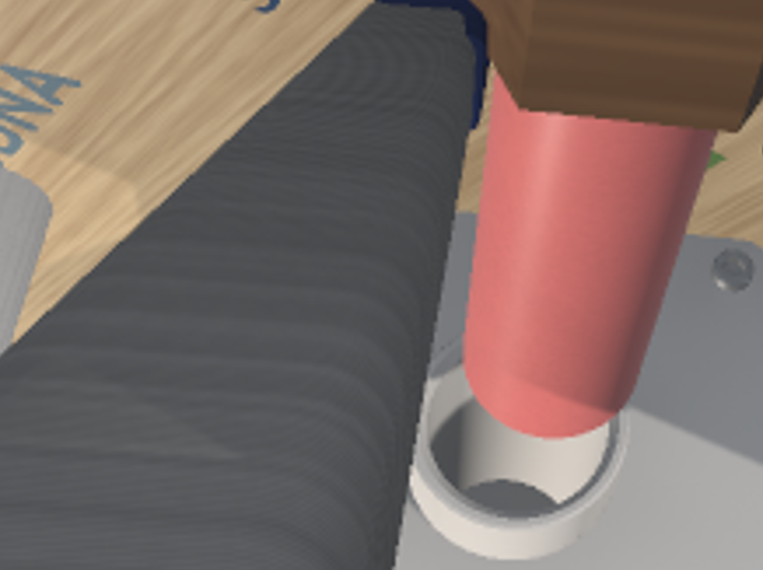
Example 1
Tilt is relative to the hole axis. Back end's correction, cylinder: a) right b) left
b
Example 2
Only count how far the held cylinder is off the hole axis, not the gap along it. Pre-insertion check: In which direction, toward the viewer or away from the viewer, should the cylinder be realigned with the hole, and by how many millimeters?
Toward the viewer, 3.8 mm
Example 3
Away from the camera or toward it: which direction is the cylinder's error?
Away from the camera.
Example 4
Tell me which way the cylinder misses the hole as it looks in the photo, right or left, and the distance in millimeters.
Right, 2.9 millimeters
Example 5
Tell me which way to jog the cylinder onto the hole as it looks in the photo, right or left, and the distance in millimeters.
Left, 2.9 millimeters
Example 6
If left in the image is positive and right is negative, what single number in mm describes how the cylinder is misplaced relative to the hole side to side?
-2.9 mm
